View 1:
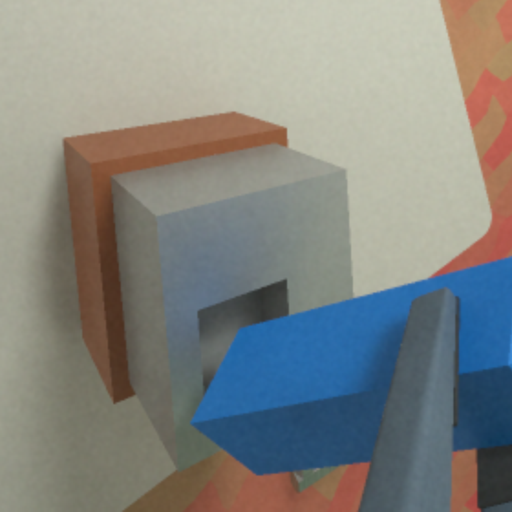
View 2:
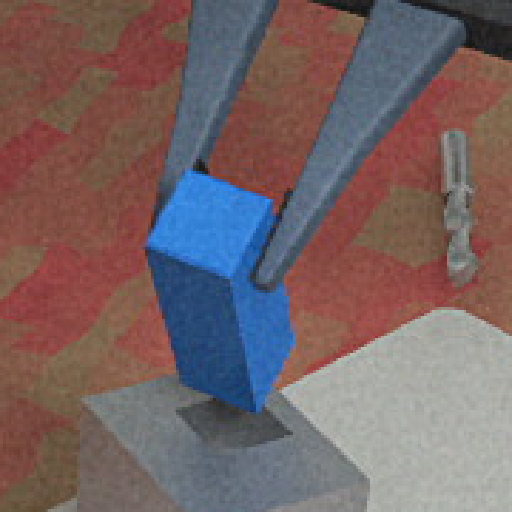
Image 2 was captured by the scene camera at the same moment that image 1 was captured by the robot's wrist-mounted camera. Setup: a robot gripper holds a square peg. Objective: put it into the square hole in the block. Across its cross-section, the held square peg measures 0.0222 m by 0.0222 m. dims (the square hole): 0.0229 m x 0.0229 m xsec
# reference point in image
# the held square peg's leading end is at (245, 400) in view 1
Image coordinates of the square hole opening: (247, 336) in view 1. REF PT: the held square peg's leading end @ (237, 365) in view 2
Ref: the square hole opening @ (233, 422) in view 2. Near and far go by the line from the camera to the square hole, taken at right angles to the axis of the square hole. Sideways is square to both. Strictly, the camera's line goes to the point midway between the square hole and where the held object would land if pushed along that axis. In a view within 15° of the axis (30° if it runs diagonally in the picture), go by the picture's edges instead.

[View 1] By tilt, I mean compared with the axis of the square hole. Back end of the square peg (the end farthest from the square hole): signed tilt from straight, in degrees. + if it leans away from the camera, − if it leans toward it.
-8°

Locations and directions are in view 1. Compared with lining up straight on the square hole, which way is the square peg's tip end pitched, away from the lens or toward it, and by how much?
Away from the lens, 8°

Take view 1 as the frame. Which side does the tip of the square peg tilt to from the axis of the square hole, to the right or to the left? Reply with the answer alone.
Left

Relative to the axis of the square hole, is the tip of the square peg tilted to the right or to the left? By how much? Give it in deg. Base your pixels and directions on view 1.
32° left

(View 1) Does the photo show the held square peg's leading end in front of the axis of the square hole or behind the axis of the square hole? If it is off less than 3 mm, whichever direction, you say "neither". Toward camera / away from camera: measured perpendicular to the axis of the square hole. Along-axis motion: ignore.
Behind

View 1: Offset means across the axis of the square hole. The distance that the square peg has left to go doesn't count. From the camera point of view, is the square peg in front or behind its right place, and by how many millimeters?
Behind, 4.8 mm

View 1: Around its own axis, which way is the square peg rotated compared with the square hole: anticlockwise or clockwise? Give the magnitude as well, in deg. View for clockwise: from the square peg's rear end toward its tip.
33° anticlockwise

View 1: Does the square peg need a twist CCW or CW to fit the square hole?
It needs a 33° twist CW.
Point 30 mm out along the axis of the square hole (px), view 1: (302, 392)
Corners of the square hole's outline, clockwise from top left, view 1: (197, 310), (286, 278), (292, 360), (204, 400)
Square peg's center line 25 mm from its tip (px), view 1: (324, 384)
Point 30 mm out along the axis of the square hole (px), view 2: (242, 325)
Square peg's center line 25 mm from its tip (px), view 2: (228, 323)
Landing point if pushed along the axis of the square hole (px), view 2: (234, 399)
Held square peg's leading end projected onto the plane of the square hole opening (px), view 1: (227, 379)

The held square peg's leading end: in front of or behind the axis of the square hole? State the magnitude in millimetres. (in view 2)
10.3 mm behind

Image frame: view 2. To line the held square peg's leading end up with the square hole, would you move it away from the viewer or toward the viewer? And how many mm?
10.3 mm toward
